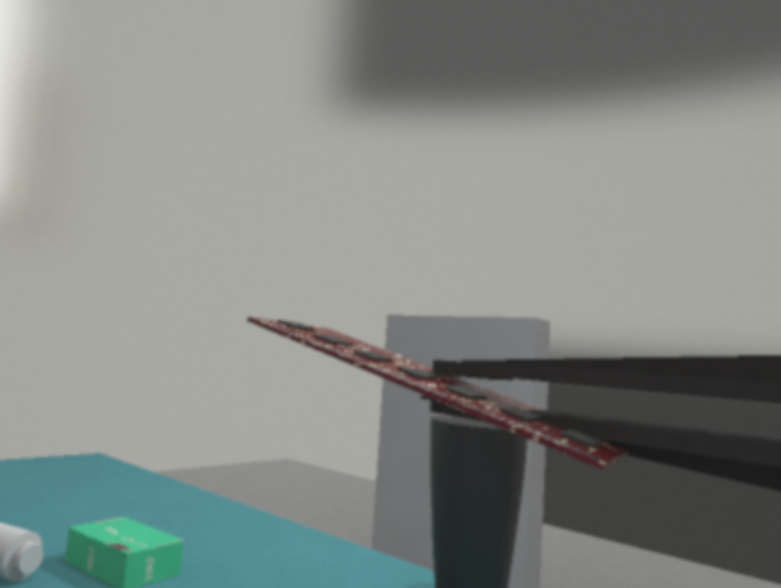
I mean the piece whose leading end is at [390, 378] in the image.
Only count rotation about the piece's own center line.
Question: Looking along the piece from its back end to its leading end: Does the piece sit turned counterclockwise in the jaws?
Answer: yes

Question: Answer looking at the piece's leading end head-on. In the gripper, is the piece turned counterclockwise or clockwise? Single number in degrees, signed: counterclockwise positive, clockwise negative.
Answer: -15.1

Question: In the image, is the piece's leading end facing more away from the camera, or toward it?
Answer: toward

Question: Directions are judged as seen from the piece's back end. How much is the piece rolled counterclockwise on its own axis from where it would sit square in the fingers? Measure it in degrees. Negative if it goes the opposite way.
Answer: 15.1
